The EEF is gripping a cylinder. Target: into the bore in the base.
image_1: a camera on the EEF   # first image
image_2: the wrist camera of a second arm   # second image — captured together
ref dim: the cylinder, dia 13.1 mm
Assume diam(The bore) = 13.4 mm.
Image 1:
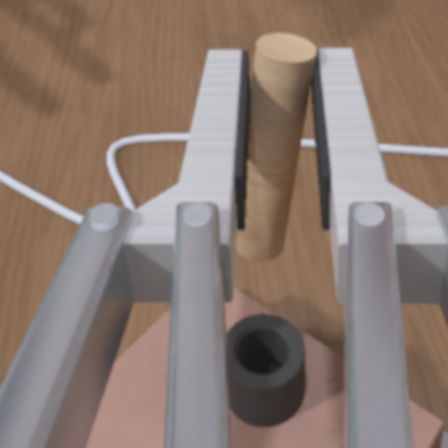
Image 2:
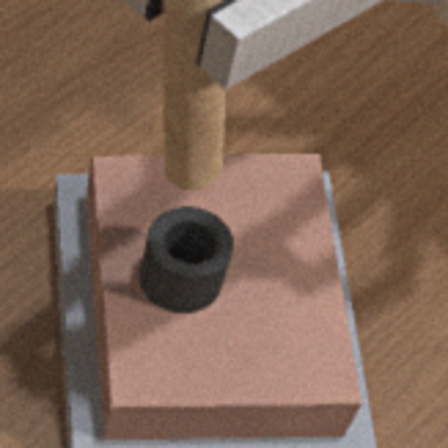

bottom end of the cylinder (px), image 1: [257, 242]

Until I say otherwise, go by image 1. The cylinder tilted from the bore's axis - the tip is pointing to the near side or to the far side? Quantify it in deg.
near side, 4°

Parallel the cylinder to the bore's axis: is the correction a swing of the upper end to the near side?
yes
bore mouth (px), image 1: [262, 348]

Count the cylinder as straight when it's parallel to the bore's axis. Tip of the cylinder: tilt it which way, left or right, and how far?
8° to the right

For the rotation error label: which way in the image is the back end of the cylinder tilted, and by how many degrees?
Right, 8°

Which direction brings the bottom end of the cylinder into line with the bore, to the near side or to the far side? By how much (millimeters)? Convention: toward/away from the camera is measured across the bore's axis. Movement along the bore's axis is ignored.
near side, 7 mm
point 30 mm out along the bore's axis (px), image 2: [211, 158]
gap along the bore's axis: 31 mm
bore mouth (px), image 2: [190, 239]
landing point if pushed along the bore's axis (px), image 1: [261, 326]
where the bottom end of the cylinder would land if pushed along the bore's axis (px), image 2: [172, 254]
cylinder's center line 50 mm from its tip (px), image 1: [283, 66]
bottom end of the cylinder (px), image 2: [193, 168]
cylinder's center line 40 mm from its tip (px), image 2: [195, 25]
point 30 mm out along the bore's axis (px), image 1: [259, 267]

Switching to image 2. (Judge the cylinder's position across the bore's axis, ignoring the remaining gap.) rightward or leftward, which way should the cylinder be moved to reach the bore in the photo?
rightward

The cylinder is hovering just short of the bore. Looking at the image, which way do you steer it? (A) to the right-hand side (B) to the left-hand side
A
